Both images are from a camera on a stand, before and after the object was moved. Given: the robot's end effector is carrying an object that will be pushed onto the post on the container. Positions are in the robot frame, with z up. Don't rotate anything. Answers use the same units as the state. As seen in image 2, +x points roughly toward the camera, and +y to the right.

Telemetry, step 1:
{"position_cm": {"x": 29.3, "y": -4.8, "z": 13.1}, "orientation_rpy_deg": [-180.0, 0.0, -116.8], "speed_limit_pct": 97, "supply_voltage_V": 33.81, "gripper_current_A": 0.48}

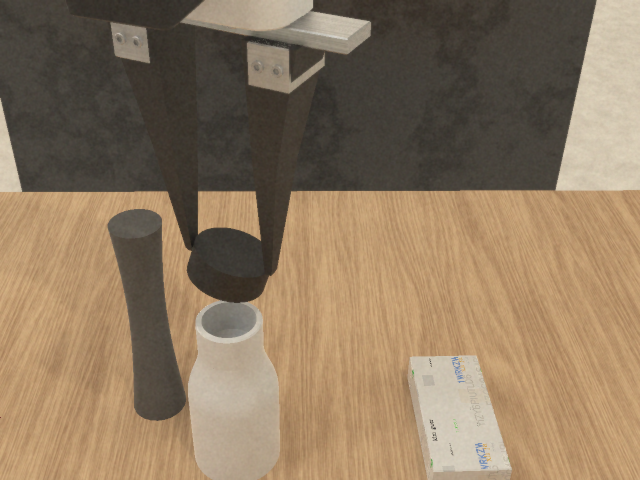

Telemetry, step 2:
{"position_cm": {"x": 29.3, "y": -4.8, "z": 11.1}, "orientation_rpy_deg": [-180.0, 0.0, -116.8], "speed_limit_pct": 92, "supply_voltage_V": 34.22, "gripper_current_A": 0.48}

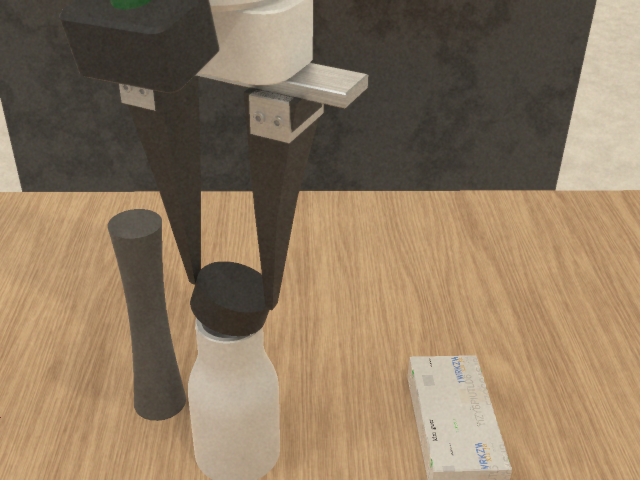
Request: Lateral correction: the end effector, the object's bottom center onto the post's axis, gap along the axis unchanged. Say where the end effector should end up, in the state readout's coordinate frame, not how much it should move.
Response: {"x": 29.3, "y": -4.8, "z": 11.1}
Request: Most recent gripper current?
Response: 0.48 A
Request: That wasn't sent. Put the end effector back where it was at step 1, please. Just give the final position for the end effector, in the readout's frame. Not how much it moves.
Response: {"x": 29.3, "y": -4.8, "z": 13.1}
